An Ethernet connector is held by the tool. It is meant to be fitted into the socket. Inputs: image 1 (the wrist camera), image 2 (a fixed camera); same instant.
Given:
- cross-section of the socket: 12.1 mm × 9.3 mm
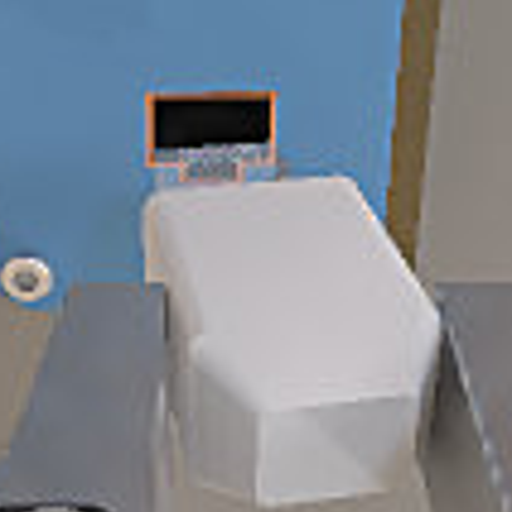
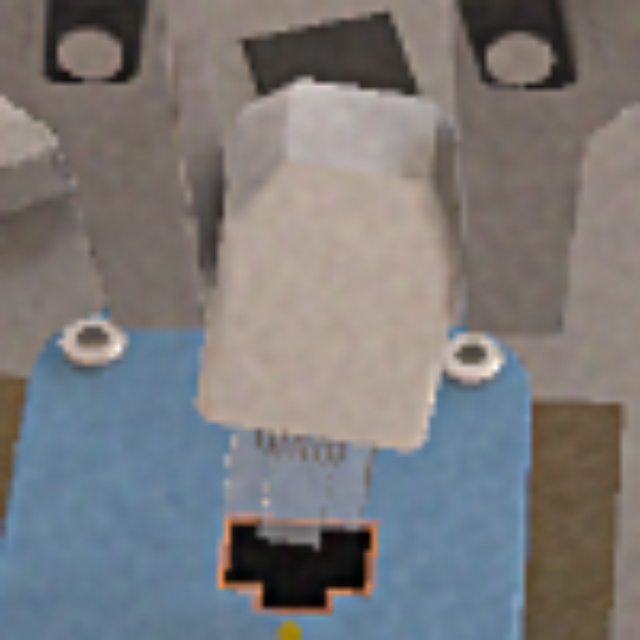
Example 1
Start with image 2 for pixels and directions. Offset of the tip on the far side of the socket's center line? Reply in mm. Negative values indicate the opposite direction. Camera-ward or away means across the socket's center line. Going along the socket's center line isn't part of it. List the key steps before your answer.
Image 2: tip at (294, 492), socket at (298, 555)
Image 1: tip at (215, 176), socket at (211, 129)
Let g be the gap along the axis, d the offset away from image 2's camera, and s the offset to the right in image 2
s ≈ -0.1 mm
In image 2 it looks 5.3 mm out along the axis: 0.64 g + 0.77 d = 5.3
In image 1 it looks 4.5 mm out along the axis: 0.4 g - 0.91 d - 0.04 s = 4.5
Solving: g = 9.3 mm, d = -0.9 mm
Answer: -0.9

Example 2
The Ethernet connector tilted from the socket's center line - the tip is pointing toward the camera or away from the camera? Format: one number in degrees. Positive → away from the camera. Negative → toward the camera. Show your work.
If it were straight, the Ethernet connector would be seen about 40° from end-on
It's seen about 39° from end-on
Its tail end leans 40 - 39 = 1° toward the camera, so its tip points away from the camera
Answer: 1

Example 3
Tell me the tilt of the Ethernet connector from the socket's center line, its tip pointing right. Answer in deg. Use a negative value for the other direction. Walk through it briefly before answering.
Tip at (294, 492)
30 mm back along its center line: (339, 247)
If it were straight, that would be at (280, 238)
The difference has a component of 58.3 px right
At about 12.99 px/mm, that's 58.3 / 12.99 = 4.5 mm
Its tail end leans asin(4.5 / 30) = 9° that way, so its tip points left
Answer: -9

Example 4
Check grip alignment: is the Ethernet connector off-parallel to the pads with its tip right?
no
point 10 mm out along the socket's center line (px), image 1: (215, 171)
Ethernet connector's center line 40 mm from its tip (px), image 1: (325, 426)
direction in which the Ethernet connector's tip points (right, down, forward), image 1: [-0.19, -0.53, 0.83]
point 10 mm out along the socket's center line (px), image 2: (294, 479)
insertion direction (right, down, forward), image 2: [0.03, 0.57, 0.82]
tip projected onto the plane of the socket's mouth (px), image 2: (297, 563)
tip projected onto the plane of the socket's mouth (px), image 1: (211, 137)

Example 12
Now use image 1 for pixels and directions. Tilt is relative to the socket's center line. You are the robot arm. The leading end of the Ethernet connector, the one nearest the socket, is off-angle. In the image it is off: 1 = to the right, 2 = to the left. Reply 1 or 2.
2

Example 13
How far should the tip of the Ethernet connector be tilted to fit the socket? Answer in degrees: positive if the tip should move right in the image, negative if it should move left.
+9°
